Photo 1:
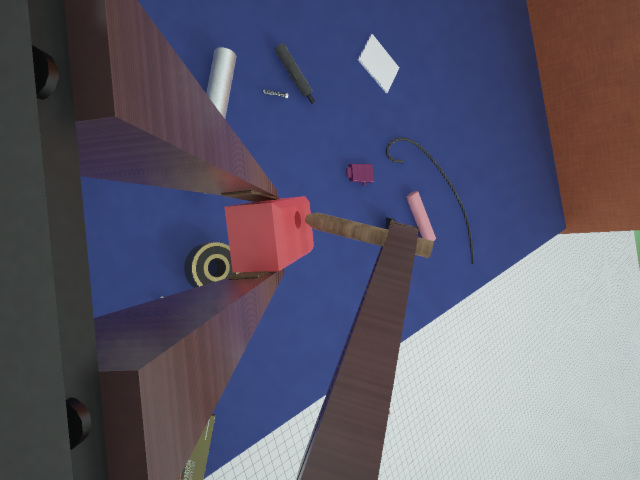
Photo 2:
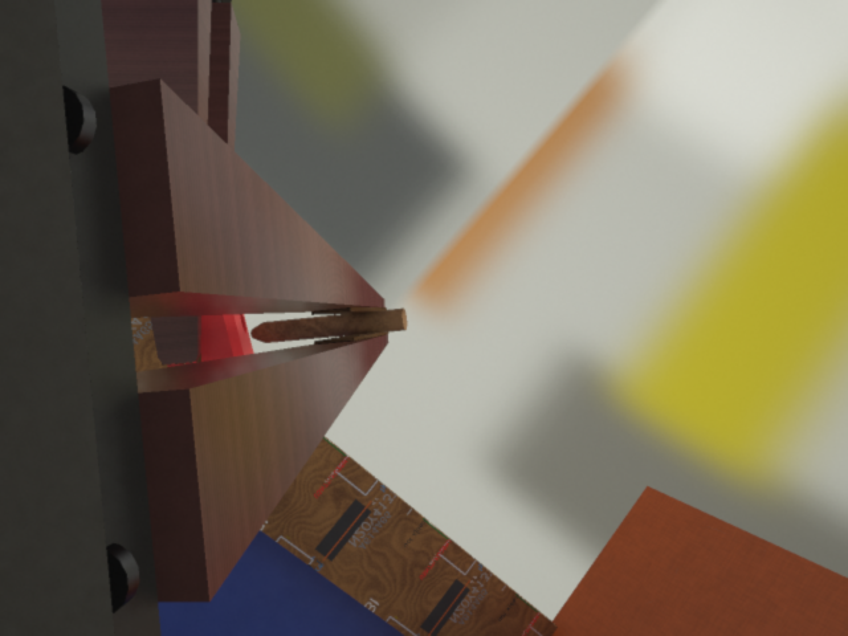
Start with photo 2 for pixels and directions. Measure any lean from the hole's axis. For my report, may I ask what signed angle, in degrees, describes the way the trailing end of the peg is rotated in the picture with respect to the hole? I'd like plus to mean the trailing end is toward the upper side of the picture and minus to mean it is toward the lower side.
-7°
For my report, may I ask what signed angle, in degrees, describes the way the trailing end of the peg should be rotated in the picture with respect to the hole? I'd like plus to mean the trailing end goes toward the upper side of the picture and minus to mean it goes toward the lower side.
+7°
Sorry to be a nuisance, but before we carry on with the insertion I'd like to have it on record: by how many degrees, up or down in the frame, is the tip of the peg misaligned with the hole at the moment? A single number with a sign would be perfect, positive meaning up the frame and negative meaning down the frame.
+7°
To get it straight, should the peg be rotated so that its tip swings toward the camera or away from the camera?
Toward the camera
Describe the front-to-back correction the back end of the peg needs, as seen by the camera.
Leaning away from the camera
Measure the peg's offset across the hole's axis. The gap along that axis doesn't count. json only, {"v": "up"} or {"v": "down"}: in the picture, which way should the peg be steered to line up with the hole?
{"v": "up"}
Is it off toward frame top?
No
